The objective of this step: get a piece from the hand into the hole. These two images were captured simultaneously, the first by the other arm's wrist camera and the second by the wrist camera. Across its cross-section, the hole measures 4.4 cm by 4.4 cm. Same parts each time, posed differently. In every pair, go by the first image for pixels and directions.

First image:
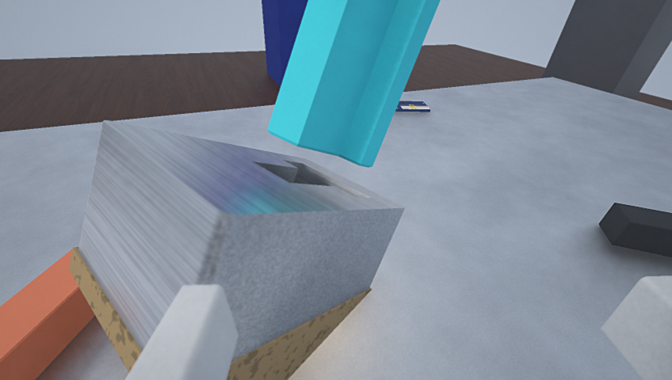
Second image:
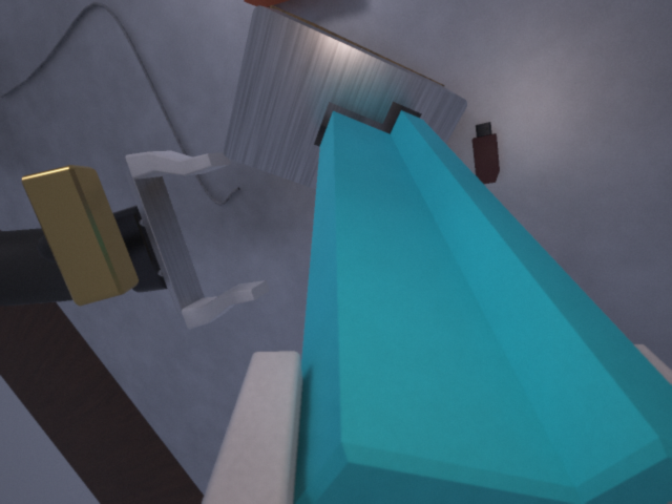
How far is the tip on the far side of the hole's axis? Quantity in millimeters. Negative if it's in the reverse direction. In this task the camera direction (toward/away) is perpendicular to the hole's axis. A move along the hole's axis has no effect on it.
1.0

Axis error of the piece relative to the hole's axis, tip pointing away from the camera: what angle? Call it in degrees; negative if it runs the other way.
0

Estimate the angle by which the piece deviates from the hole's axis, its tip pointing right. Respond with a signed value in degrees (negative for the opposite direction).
0
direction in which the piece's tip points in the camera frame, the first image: [-0.35, 0.91, 0.21]

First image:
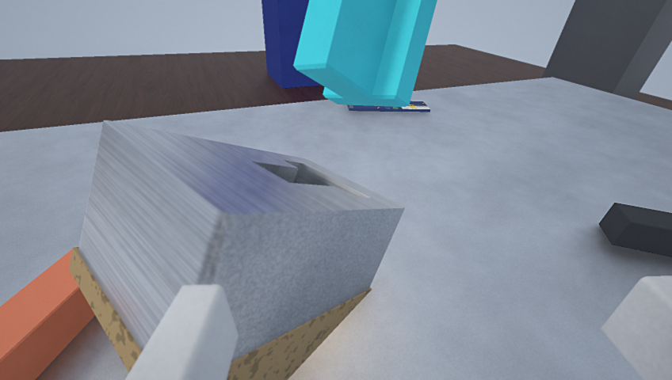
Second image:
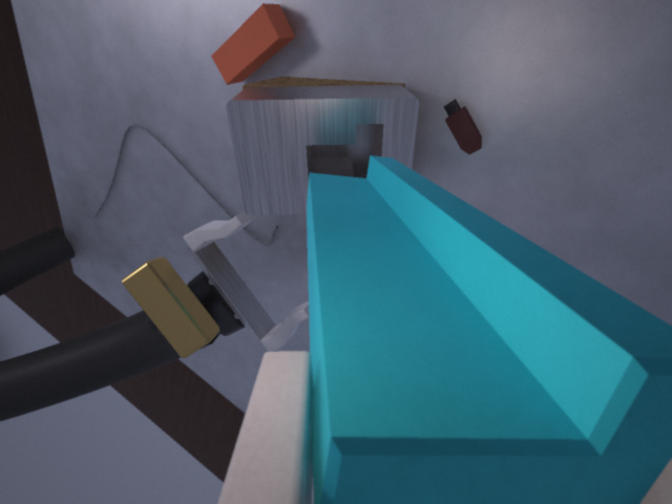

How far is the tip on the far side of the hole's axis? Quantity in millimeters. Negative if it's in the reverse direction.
-1.4

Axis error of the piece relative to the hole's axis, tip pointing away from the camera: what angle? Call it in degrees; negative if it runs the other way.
-10

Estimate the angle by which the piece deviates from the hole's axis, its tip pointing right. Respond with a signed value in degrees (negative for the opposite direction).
6
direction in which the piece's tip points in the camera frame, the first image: [-0.25, 0.97, 0.06]

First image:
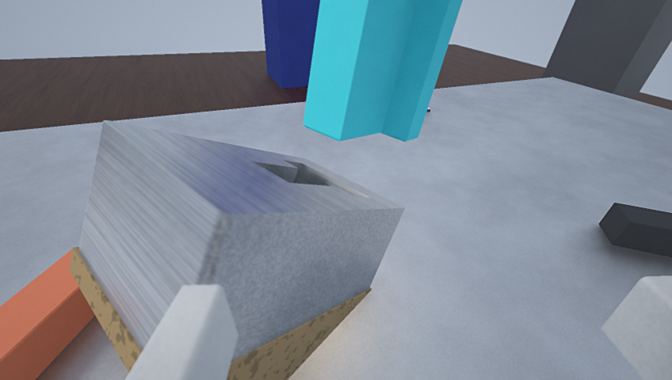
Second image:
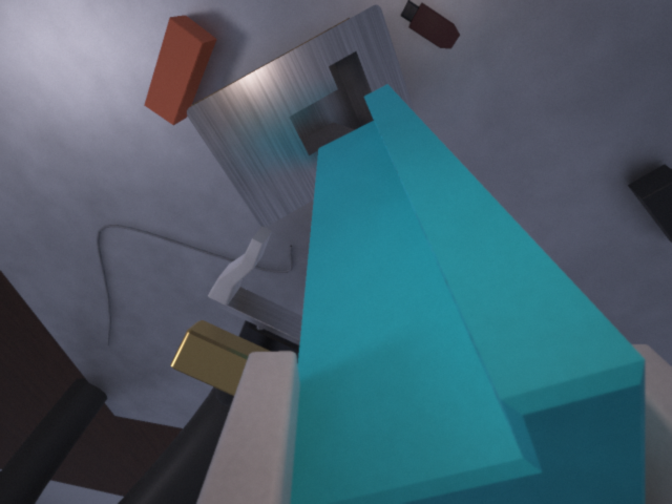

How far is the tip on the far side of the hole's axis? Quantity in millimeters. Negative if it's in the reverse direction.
-6.8

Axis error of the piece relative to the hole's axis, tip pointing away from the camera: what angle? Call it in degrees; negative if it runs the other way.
14

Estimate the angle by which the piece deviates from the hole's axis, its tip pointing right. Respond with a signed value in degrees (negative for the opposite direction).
9
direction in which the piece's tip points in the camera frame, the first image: [-0.18, 0.87, 0.46]

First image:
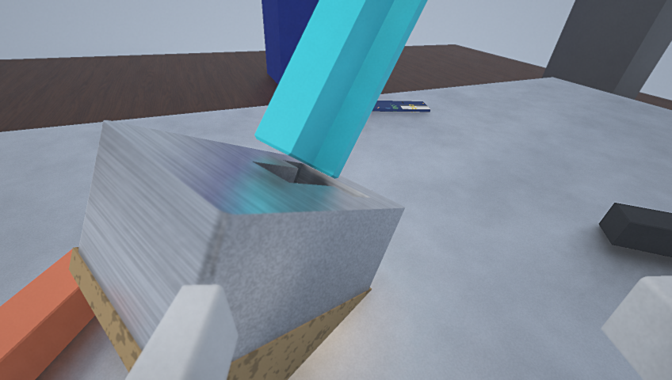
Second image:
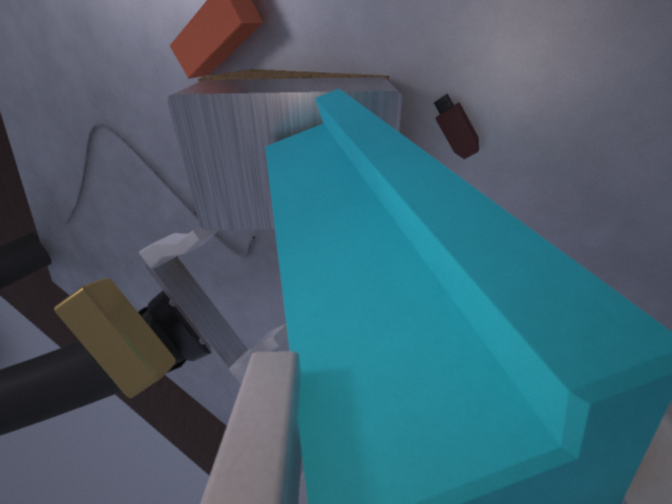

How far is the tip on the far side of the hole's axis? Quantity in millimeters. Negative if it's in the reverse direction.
7.5

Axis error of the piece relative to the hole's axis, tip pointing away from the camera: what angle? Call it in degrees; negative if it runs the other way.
-8

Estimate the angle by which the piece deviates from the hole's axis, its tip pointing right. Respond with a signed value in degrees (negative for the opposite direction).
-7
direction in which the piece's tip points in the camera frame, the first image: [-0.45, 0.89, 0.05]
